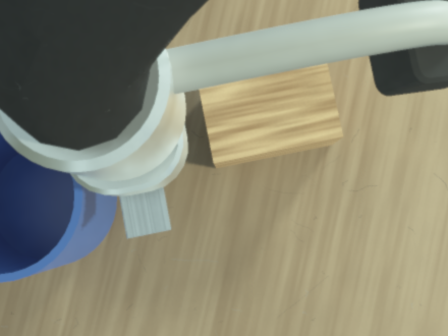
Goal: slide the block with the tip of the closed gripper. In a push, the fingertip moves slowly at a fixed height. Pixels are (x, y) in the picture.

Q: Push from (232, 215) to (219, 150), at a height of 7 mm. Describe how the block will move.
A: It slides, and turns clockwise by about 25° (seen from above).
